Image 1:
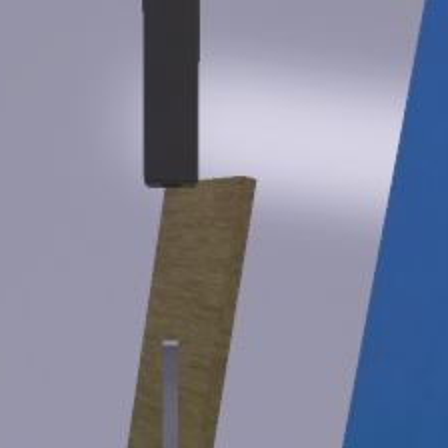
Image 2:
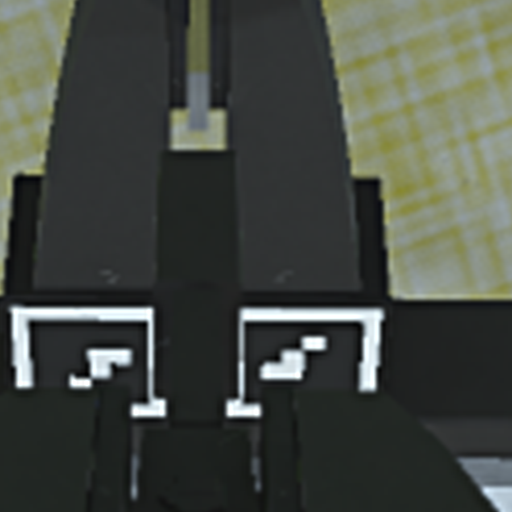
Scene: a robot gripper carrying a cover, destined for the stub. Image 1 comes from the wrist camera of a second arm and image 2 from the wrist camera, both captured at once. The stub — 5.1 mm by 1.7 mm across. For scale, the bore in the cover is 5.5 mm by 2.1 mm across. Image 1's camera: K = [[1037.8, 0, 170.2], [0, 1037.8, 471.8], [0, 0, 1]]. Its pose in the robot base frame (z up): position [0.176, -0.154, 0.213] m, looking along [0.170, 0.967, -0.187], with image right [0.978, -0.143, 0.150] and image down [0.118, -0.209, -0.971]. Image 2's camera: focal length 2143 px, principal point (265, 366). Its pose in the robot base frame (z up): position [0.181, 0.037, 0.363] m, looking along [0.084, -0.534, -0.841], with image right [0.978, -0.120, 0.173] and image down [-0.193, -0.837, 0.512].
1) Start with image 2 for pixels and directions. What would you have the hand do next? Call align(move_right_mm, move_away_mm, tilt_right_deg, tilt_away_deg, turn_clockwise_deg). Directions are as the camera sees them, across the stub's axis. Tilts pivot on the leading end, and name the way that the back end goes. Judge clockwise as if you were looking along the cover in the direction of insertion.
align(-0.1, -0.1, 0, 0, 0)
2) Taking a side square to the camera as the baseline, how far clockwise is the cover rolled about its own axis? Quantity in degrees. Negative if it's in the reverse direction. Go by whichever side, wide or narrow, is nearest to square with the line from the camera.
-0.1
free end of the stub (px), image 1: (170, 343)
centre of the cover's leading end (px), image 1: (171, 185)
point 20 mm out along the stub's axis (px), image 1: (170, 159)
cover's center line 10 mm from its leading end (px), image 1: (171, 89)
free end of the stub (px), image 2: (198, 102)
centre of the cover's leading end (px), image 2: (198, 205)
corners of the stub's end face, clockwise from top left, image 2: (188, 73), (208, 73), (208, 131), (187, 131)
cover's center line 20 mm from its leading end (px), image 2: (197, 348)
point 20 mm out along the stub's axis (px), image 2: (197, 221)
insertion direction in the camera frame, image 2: [-0.02, -0.54, 0.84]
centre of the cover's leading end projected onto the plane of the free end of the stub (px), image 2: (198, 103)
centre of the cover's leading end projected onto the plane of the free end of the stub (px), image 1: (171, 343)
